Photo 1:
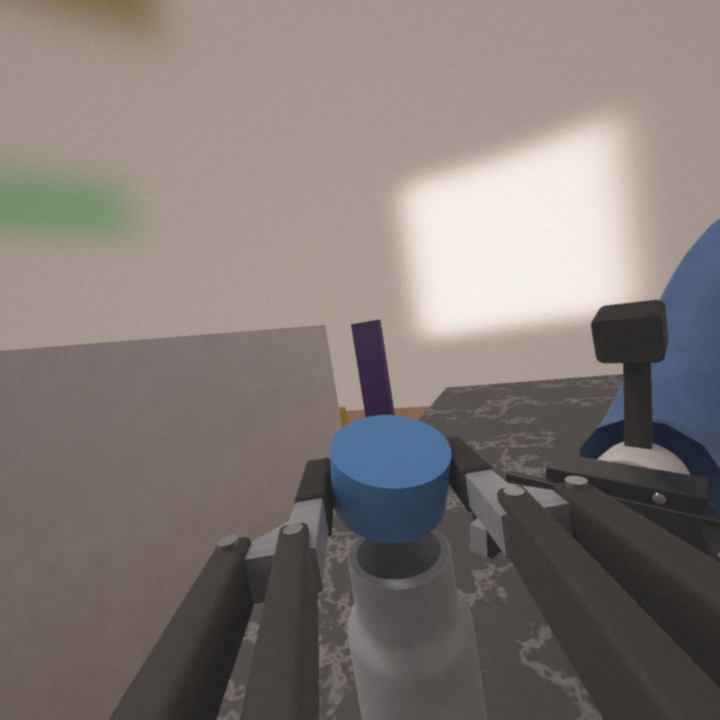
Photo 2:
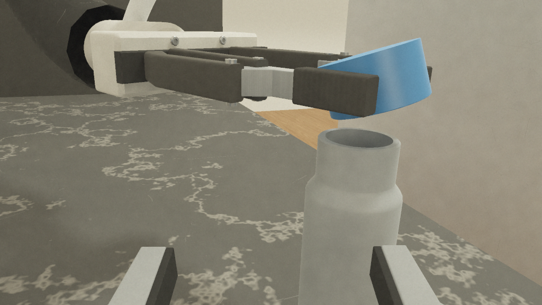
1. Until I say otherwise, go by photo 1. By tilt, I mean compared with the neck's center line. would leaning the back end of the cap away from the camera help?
yes
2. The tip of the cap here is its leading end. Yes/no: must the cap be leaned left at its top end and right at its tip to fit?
yes
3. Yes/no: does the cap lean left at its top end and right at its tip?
no
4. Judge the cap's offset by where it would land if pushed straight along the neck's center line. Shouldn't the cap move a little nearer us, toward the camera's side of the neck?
Yes
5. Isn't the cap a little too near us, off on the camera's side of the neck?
No
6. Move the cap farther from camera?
No
